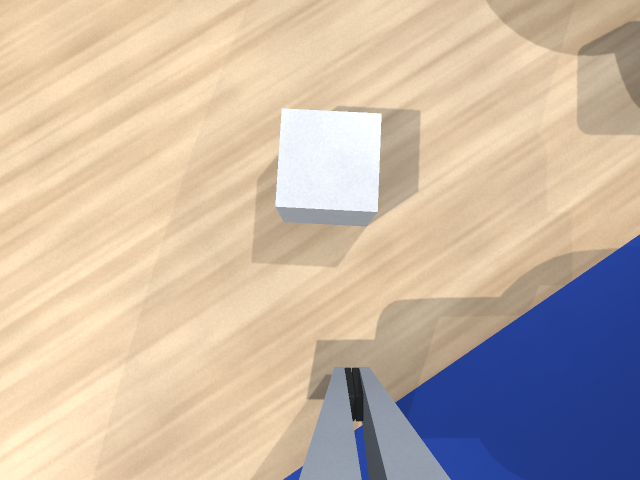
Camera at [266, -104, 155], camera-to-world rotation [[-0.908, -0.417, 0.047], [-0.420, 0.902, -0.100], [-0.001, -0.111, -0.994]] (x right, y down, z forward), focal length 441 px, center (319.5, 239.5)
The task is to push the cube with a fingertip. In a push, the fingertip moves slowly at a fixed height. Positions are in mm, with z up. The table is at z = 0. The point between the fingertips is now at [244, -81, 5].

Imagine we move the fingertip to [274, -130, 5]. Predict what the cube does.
It slides along with almost no turn.

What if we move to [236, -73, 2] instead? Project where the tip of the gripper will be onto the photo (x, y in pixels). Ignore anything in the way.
[362, 412]

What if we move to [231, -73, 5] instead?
[376, 418]

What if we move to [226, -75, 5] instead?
[393, 420]
